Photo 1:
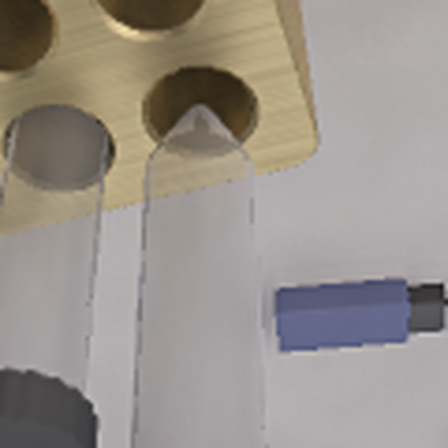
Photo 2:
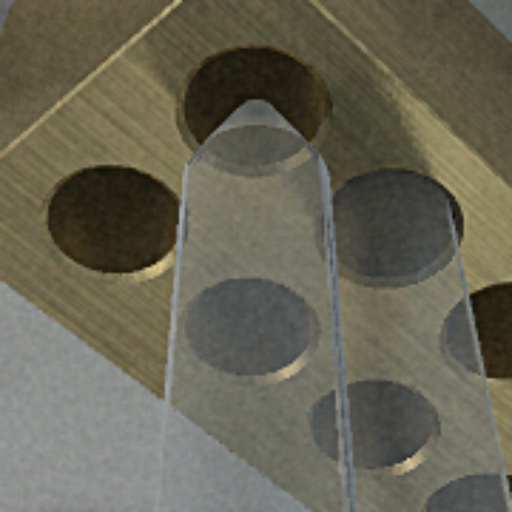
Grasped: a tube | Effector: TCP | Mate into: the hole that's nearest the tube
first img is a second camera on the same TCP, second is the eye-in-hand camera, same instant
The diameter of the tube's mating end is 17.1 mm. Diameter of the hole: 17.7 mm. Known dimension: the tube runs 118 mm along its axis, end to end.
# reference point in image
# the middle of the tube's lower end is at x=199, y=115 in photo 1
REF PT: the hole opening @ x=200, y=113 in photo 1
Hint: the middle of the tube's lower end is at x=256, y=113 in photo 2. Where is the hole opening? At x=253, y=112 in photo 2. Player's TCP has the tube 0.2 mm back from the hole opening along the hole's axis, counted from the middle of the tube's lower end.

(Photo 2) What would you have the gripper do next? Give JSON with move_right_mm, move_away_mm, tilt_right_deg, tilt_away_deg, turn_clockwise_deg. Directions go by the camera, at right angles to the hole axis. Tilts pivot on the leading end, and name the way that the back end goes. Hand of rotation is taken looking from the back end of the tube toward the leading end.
{"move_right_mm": -0.3, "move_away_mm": 0.0, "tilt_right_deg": 0, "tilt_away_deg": 0, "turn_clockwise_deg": 0}
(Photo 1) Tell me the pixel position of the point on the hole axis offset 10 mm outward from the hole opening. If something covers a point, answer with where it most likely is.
x=200, y=151
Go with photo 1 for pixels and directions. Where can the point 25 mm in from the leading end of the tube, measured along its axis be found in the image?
x=199, y=216
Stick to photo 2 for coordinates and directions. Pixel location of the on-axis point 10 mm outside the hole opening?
x=253, y=158
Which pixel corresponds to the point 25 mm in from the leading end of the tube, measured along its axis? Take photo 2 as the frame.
x=256, y=239
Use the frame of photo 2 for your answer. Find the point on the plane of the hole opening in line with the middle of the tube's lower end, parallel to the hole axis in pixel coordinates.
x=256, y=112
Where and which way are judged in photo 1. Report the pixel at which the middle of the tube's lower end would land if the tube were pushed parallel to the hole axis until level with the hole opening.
x=199, y=114
